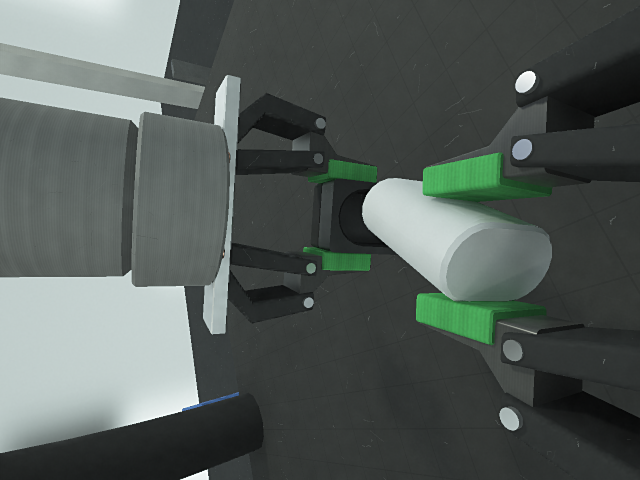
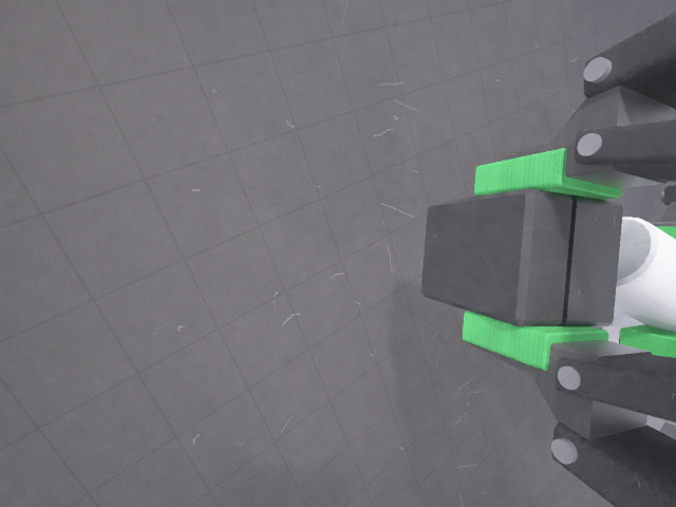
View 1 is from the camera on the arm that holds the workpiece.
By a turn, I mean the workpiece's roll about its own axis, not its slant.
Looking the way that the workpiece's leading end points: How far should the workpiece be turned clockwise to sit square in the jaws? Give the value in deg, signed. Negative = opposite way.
0
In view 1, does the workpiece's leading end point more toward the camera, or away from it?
Away
